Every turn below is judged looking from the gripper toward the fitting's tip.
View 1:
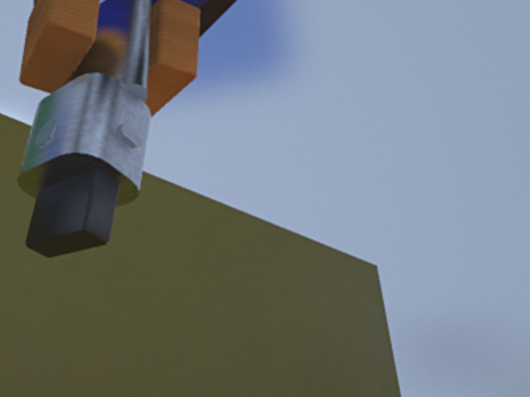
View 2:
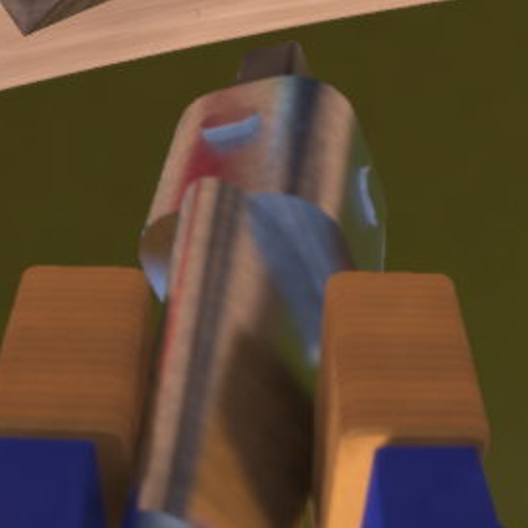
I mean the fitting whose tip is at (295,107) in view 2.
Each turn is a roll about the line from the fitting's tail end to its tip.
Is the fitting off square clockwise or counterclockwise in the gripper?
Counterclockwise
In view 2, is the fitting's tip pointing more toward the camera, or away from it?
Away
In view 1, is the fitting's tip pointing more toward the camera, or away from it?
Toward
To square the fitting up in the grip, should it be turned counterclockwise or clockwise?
Clockwise
